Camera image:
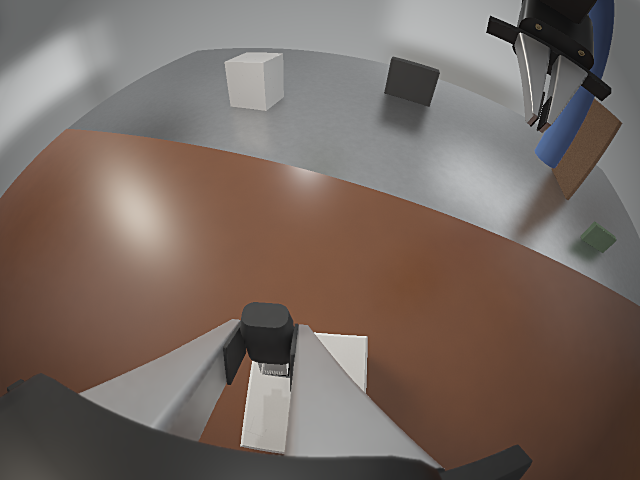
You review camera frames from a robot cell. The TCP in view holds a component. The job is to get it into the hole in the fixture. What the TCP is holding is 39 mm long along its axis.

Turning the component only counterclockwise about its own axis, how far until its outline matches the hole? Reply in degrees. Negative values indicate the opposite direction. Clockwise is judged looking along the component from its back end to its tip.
-3.4

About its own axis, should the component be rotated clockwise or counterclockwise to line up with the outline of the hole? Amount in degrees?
3.4° clockwise

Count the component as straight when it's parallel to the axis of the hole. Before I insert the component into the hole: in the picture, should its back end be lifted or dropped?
Dropped

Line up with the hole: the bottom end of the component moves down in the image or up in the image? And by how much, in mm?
1.0 mm up
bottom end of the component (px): [274, 368]
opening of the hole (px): [277, 368]
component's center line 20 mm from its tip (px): [270, 344]
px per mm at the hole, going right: 2.1
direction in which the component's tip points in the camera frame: [-0.05, 0.82, 0.57]
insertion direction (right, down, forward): [-0.05, 0.58, 0.82]
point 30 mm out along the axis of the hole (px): [268, 359]
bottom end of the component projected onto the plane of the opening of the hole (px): [277, 370]
